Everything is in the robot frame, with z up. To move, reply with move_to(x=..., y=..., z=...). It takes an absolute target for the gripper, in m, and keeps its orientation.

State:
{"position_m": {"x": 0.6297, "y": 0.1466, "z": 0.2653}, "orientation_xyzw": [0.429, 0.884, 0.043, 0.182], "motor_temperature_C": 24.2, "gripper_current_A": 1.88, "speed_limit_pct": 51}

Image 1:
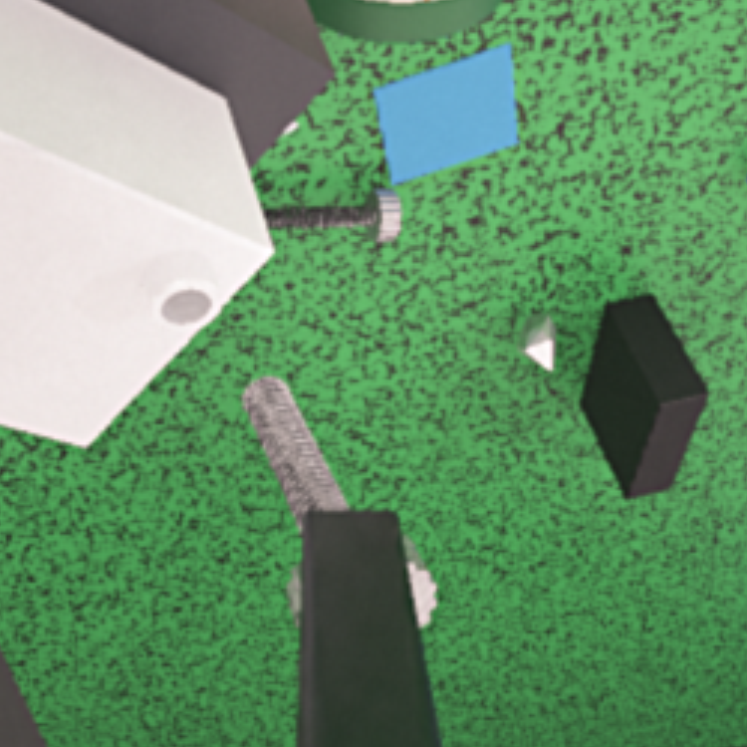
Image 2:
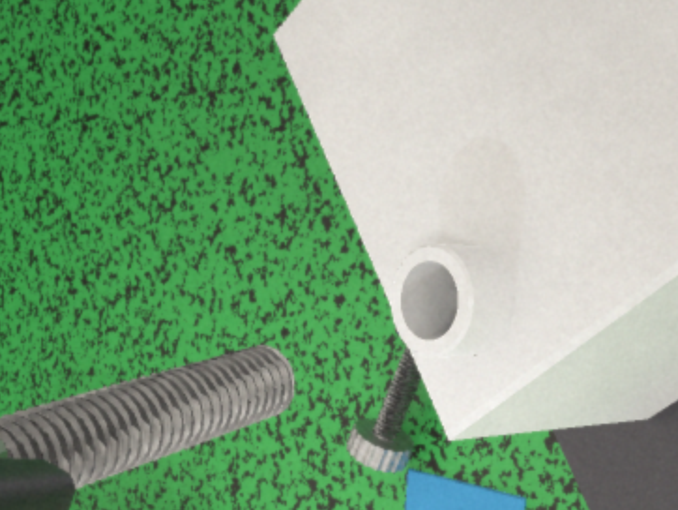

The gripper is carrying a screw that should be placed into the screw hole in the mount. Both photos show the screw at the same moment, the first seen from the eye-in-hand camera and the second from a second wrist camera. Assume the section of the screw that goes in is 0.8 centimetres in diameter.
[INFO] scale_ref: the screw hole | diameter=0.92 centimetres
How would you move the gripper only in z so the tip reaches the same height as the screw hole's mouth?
move_to(x=0.6297, y=0.1466, z=0.2439)
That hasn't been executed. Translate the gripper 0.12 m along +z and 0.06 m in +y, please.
move_to(x=0.6297, y=0.2066, z=0.3853)
